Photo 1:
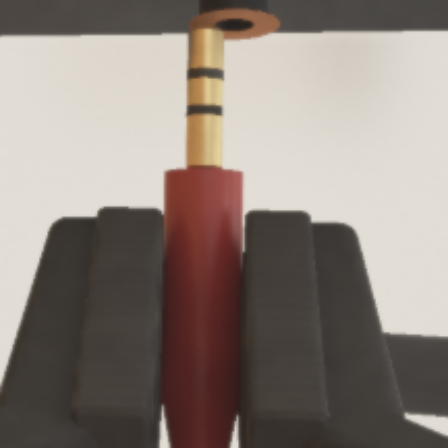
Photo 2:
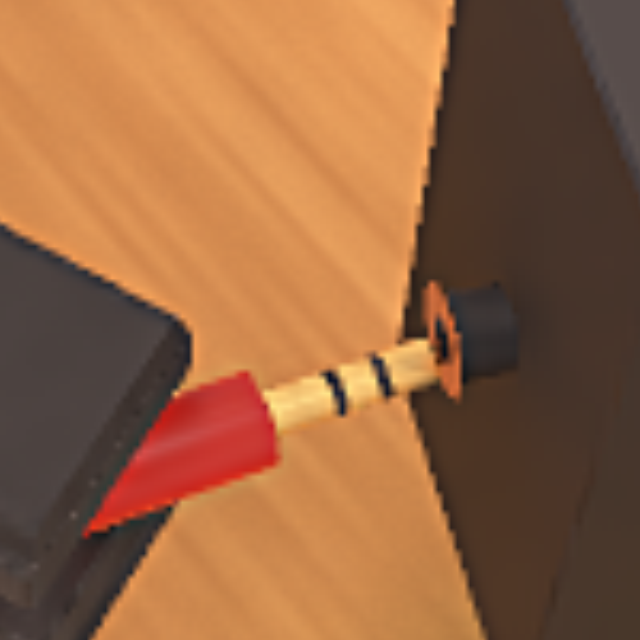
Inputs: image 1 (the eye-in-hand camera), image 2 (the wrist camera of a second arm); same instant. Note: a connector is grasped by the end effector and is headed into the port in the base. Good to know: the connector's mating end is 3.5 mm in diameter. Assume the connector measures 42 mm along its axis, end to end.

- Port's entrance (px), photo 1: (234, 24)
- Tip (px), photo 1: (206, 27)
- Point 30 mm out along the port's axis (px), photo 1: (239, 335)
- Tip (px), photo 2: (435, 358)
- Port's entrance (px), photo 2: (443, 340)
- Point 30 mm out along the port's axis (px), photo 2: (44, 426)
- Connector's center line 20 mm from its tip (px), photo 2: (184, 444)
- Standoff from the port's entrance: 0 mm
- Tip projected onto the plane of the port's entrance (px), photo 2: (439, 357)
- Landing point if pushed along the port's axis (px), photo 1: (205, 24)
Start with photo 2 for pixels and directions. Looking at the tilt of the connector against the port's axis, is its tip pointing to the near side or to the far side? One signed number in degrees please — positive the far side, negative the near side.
+2
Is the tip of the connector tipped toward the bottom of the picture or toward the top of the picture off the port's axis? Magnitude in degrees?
Up, 7°
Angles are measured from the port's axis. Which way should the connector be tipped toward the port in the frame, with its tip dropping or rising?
dropping
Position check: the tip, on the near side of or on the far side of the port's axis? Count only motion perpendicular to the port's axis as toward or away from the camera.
Far side
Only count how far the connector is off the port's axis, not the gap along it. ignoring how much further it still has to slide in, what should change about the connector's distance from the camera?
make it closer
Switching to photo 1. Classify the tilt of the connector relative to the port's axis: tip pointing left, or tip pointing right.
Right
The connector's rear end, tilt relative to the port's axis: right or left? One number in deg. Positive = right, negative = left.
-2
